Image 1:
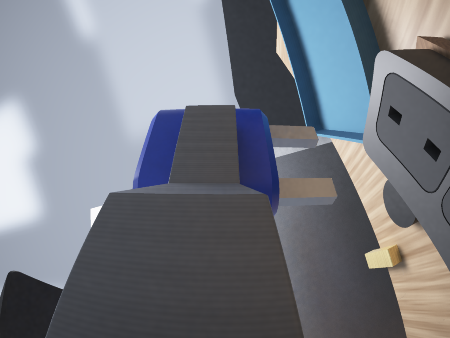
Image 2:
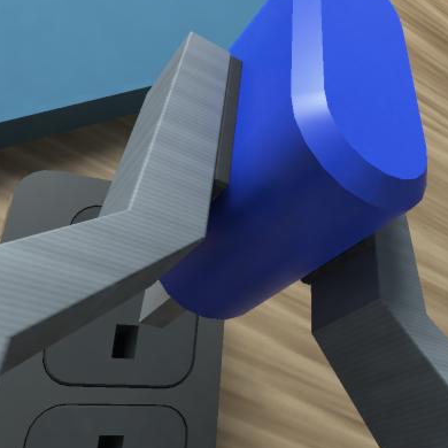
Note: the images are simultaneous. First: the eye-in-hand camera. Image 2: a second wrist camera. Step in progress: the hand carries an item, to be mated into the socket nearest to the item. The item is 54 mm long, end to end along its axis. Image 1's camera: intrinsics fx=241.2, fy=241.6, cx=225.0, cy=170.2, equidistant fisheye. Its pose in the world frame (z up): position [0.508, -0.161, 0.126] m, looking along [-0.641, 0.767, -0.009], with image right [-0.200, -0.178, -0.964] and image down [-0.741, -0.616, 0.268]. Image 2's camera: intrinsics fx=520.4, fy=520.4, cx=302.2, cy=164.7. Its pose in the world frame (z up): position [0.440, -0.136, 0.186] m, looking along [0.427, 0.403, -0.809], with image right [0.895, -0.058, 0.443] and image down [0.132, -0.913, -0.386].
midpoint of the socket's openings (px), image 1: (412, 131)
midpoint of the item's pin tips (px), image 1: (324, 161)
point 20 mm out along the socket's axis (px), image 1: (375, 143)
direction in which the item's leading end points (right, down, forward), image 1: [1.00, 0.00, 0.00]
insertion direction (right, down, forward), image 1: [0.96, -0.27, 0.01]
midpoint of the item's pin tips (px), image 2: (164, 248)
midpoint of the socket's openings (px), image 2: (132, 293)
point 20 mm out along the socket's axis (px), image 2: (149, 275)
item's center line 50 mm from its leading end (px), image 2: (348, 73)
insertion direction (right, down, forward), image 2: [-0.44, 0.39, 0.81]
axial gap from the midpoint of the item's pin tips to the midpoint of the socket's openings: 40.3 mm
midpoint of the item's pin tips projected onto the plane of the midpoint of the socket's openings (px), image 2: (125, 291)
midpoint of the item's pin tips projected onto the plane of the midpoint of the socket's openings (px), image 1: (411, 134)

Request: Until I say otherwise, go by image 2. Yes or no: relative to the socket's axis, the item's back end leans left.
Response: no

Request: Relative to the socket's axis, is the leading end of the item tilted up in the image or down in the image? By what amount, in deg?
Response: down, 11°

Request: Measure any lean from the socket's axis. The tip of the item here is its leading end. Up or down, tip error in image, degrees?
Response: Down 11°

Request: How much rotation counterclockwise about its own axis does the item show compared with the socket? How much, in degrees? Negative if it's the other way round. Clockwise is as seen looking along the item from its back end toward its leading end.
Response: -7

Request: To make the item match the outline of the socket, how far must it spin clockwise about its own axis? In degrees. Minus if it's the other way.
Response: -7

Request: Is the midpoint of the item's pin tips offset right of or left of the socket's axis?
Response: left

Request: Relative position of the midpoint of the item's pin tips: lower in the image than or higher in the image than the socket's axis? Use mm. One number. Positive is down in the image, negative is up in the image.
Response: -0.2

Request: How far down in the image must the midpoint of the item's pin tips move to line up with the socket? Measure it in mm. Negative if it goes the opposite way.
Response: 0.2
